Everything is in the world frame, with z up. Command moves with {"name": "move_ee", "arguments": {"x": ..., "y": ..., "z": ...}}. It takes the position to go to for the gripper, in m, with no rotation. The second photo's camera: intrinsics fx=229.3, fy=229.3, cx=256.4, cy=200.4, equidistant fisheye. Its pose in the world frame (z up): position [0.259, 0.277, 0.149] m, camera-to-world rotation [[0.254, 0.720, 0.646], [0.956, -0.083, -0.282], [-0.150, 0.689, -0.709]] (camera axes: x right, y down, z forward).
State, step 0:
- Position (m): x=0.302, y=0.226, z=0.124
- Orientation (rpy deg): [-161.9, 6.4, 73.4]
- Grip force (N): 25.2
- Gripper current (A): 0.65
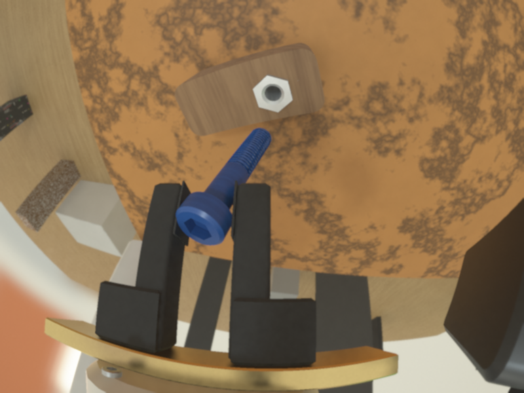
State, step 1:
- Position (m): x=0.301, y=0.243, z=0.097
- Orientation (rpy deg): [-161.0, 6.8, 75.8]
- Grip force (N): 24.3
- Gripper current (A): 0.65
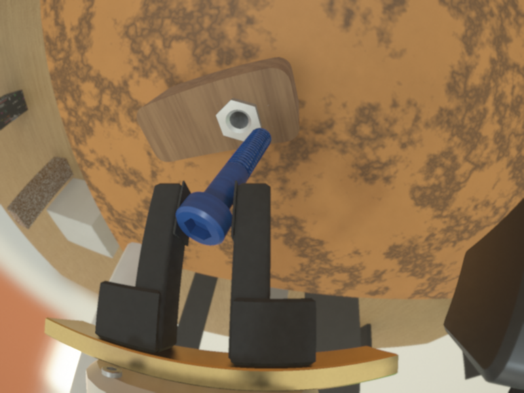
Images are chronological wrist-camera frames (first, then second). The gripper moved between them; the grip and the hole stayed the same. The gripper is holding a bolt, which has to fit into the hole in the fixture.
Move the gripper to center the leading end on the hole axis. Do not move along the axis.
{"name": "move_ee", "arguments": {"x": 0.298, "y": 0.229, "z": 0.097}}

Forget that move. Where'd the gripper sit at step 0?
x=0.302, y=0.226, z=0.124

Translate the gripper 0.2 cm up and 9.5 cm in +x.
{"name": "move_ee", "arguments": {"x": 0.396, "y": 0.243, "z": 0.099}}
